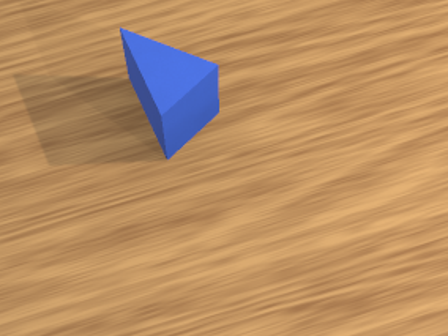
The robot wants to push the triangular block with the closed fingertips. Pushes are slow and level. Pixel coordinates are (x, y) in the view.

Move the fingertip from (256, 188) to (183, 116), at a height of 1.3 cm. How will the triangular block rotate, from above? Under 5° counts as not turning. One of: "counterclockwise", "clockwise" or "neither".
neither
